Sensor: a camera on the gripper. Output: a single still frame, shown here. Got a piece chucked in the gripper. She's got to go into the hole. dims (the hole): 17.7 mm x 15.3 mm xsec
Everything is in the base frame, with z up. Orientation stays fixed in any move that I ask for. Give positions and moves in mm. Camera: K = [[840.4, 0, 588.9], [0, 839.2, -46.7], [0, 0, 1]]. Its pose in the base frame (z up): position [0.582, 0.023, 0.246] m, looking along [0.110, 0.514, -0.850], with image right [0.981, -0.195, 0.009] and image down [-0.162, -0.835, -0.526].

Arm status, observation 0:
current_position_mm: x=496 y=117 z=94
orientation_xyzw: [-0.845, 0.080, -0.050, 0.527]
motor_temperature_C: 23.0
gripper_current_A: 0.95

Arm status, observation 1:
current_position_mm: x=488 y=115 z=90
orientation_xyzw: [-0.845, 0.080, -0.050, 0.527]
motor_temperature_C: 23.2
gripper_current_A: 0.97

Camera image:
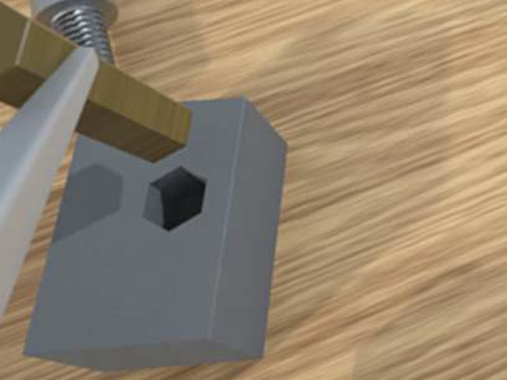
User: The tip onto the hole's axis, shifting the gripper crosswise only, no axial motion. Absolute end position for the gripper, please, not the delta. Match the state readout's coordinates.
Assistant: x=485 y=103 z=90
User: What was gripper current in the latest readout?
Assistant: 0.97 A
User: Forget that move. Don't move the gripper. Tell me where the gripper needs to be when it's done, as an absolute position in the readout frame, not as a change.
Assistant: x=488 y=115 z=90
